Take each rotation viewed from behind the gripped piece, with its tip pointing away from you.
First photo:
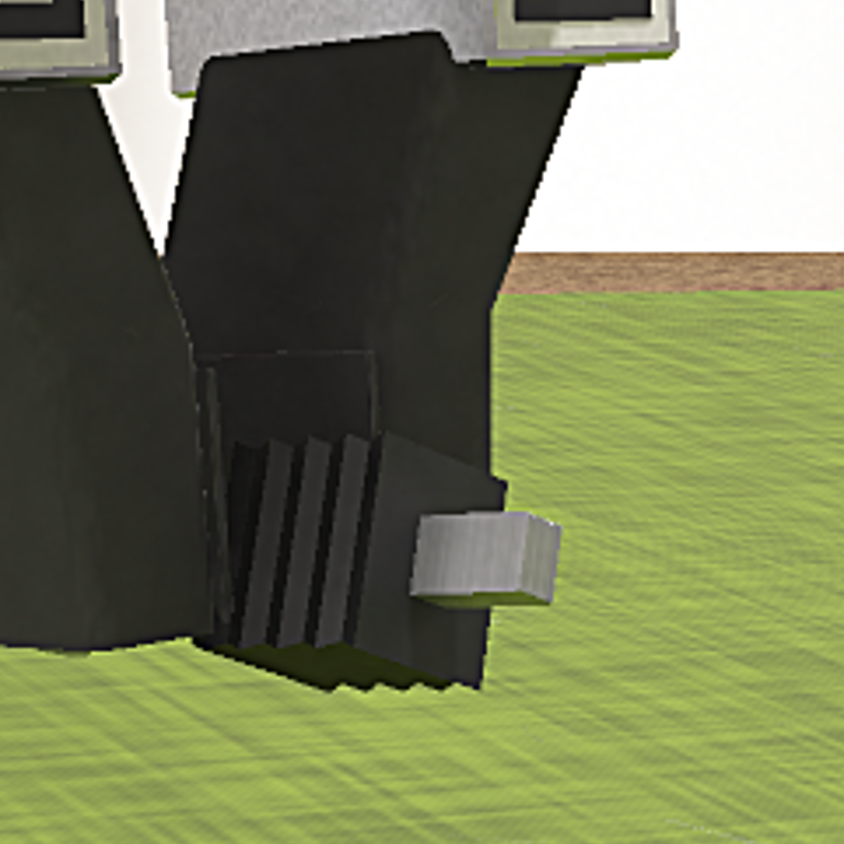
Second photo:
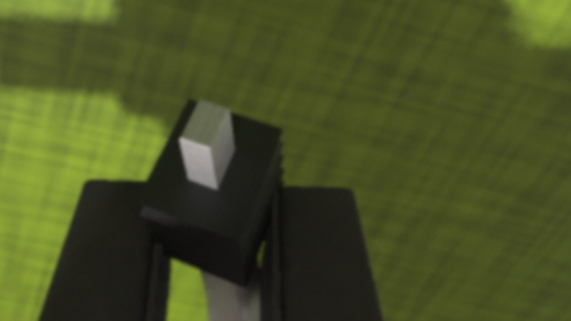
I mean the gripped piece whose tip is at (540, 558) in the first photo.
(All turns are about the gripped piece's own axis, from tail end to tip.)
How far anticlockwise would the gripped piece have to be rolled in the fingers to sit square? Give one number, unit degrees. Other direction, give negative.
-21

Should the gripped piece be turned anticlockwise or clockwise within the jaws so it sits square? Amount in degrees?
clockwise, 21 deg
